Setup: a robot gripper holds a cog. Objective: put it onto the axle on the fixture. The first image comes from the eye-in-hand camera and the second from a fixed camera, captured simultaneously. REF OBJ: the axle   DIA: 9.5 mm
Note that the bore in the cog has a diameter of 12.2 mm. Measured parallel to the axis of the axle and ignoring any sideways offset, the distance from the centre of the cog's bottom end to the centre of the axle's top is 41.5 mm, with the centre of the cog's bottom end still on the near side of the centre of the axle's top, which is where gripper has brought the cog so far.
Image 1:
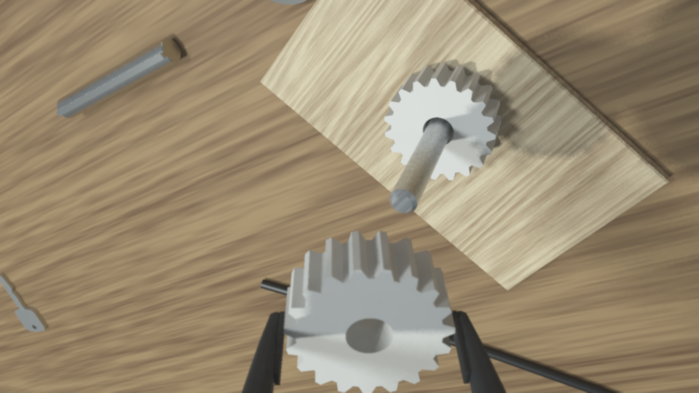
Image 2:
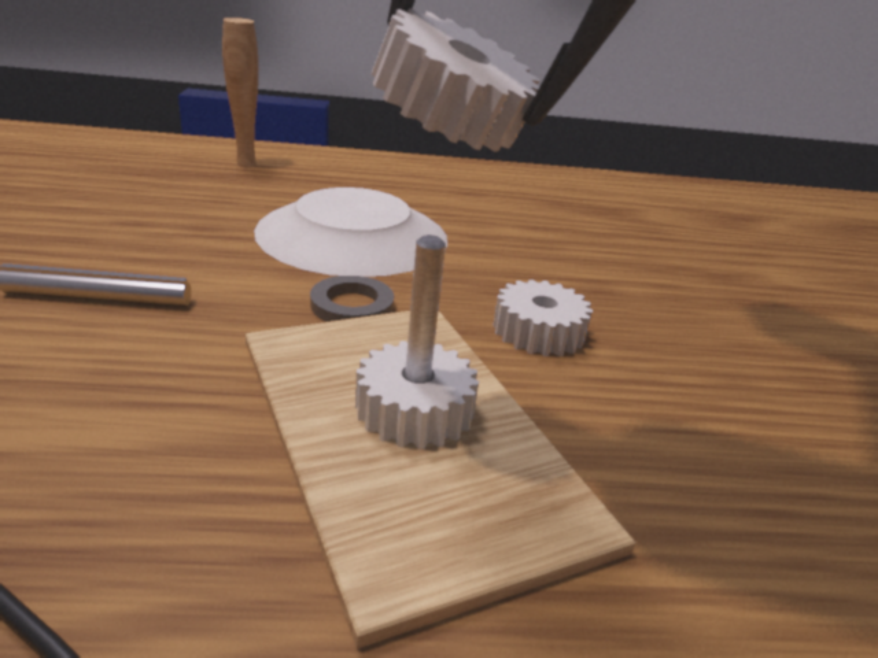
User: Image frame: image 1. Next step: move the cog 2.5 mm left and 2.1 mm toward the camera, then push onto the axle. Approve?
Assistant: Not yet. Tilt the cog's rear end 19 degrees left and 8 degrees away from the camera, pivoting on its leading end. Then make that move, and push it straight on.
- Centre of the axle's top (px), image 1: [402, 203]
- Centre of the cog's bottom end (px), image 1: [366, 294]
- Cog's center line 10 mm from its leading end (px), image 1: [368, 320]
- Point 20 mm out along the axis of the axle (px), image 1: [383, 239]
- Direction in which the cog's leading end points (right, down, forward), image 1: [-0.02, -0.54, 0.84]
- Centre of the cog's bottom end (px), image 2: [445, 105]
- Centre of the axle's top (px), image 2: [431, 239]
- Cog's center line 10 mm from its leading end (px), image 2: [460, 72]
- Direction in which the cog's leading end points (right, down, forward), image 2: [-0.41, 0.70, 0.59]
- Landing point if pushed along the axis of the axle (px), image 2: [431, 243]
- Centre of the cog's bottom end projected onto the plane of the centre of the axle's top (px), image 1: [406, 212]
